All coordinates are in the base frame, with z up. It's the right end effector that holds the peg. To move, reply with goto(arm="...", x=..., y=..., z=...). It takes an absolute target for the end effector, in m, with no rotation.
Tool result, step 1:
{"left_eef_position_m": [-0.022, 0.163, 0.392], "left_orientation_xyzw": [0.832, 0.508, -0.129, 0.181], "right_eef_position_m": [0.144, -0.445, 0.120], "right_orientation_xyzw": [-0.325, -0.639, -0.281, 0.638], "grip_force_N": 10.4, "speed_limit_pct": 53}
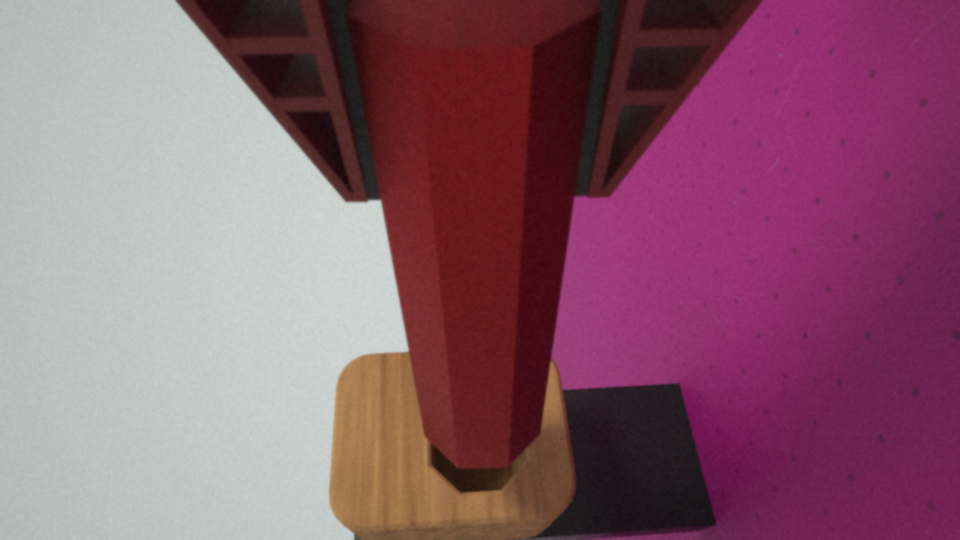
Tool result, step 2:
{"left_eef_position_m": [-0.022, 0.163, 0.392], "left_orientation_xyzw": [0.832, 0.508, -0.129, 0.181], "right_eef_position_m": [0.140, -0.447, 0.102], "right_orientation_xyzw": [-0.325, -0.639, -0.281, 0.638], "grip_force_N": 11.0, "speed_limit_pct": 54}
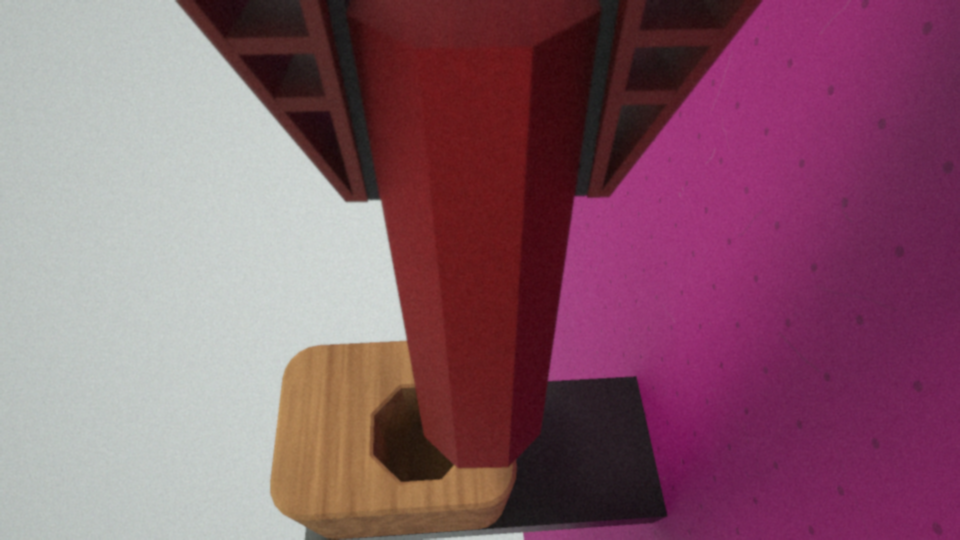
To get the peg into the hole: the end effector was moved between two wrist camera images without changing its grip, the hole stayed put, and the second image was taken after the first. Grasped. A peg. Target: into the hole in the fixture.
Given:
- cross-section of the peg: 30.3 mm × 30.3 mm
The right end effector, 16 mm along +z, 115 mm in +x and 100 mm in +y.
goto(arm="right", x=0.255, y=-0.347, z=0.118)

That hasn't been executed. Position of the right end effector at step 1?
[0.144, -0.445, 0.120]

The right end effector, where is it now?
[0.140, -0.447, 0.102]
